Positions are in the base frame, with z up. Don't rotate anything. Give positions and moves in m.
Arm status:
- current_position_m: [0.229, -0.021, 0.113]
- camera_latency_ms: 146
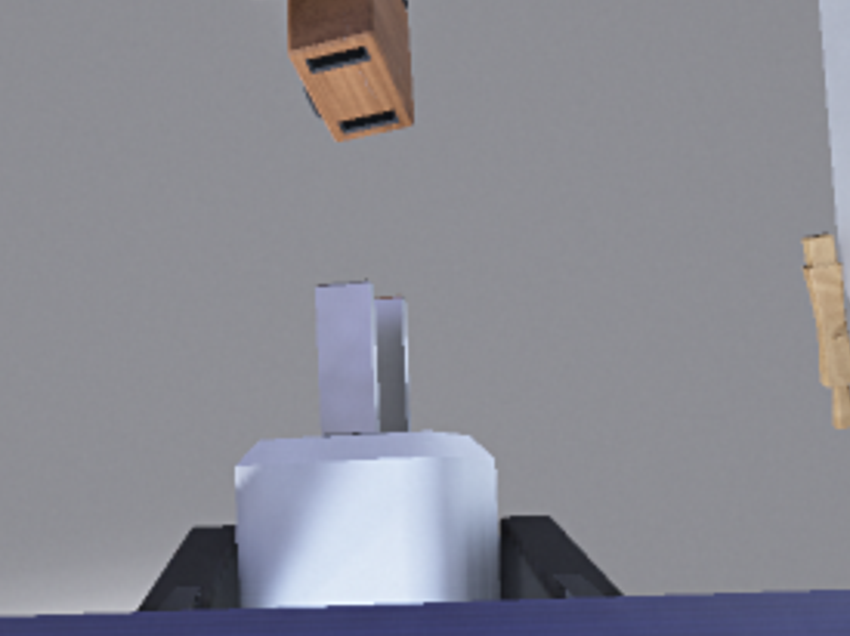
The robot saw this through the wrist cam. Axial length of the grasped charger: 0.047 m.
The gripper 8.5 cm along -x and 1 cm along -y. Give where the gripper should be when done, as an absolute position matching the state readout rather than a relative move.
[0.144, -0.031, 0.113]
